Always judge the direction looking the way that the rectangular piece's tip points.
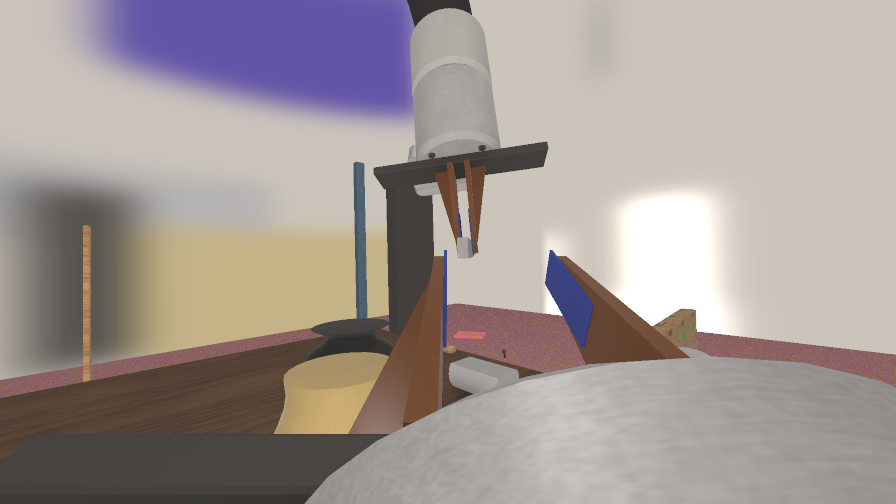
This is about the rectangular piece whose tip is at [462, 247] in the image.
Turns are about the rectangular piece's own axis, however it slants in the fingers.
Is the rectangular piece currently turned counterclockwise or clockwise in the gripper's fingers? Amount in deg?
counterclockwise, 5°

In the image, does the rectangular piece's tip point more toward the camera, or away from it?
toward
